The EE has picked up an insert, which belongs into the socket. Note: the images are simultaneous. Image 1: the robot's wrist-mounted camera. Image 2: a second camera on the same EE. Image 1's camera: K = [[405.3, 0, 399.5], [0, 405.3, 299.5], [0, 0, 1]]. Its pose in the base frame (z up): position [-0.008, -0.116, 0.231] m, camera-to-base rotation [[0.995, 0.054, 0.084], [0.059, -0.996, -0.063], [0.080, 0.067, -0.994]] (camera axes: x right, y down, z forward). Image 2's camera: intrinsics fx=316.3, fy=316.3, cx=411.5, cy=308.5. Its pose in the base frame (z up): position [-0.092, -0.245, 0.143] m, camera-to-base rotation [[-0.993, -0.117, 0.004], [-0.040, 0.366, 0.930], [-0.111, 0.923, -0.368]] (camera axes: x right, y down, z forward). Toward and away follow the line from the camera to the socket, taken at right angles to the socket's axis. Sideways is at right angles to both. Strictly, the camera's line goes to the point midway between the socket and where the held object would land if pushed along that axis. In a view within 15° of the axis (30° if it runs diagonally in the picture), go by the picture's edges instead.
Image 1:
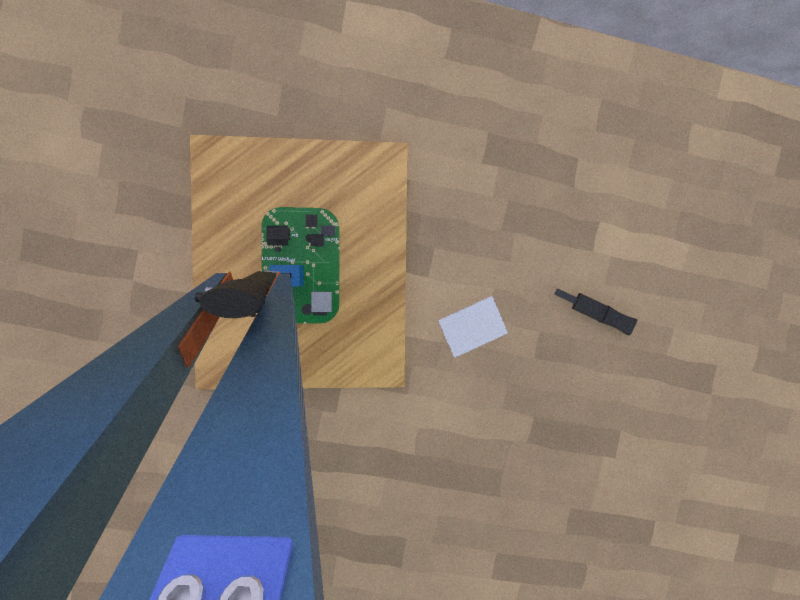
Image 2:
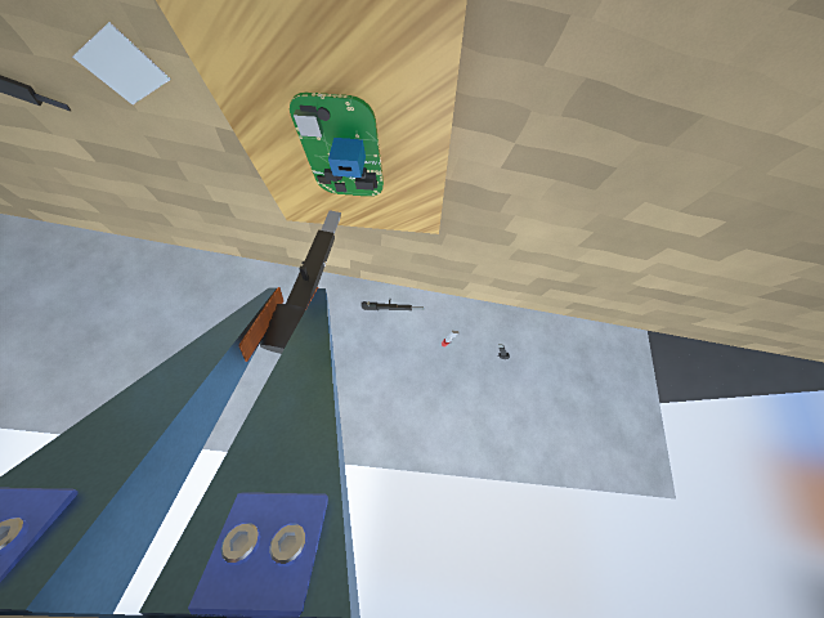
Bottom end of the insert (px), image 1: (272,272)
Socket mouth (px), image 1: (284,275)
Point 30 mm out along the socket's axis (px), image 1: (270,276)
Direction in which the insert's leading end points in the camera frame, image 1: [-0.15, -0.18, 0.97]
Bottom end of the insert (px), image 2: (335,212)
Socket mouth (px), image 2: (345,168)
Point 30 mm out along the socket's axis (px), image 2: (333,216)
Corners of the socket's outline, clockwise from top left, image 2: (338,166), (351,167), (351,171), (339,170)
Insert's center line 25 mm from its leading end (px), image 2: (319,253)
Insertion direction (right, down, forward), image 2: [0.11, -0.92, 0.37]
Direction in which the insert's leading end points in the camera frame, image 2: [0.18, -0.87, 0.47]
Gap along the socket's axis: 26 mm
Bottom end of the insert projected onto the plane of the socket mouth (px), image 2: (345,170)
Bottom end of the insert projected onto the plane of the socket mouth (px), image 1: (284,272)
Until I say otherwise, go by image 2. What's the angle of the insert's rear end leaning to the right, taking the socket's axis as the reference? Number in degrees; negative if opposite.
-6
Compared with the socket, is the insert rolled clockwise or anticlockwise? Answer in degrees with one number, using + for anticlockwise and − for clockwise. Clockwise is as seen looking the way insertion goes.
-5
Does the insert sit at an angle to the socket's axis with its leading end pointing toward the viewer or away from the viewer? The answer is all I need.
Away
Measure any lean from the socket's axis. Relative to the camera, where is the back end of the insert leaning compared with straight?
Toward the camera
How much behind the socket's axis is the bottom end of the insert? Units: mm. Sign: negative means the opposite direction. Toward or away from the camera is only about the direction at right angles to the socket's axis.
1
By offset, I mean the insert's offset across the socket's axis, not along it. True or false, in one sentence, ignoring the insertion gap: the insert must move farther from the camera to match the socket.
False, it must not move farther from the camera.
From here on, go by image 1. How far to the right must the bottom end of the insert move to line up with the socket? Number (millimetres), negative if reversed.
0
